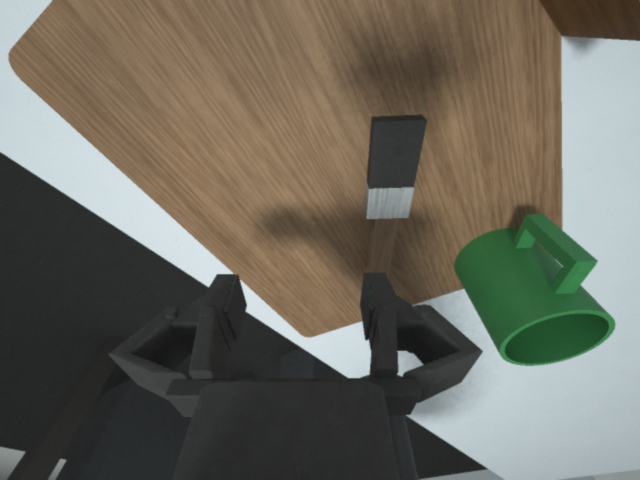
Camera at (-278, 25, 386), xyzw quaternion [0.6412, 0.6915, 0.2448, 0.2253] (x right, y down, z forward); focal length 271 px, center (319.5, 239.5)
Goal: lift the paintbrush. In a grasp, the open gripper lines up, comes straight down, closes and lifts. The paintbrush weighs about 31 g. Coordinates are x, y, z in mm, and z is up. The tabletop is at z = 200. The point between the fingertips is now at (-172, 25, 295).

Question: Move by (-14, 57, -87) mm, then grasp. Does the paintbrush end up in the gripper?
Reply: Yes.

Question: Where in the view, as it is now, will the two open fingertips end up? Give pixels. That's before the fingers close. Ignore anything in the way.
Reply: (345, 190) and (426, 189)

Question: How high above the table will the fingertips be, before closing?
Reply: 7 mm

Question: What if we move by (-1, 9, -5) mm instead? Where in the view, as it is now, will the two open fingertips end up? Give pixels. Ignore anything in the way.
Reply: (262, 282) and (377, 281)

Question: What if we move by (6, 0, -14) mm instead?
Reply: (249, 277) and (356, 276)

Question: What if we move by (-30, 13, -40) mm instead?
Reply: (276, 199) and (384, 198)

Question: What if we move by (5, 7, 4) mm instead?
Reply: (255, 303) and (374, 302)

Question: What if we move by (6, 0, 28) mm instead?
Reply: (230, 349) and (366, 348)

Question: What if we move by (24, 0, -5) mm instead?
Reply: (249, 311) and (353, 310)

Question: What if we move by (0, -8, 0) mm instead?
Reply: (226, 289) and (345, 288)

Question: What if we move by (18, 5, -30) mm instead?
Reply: (264, 272) and (358, 271)
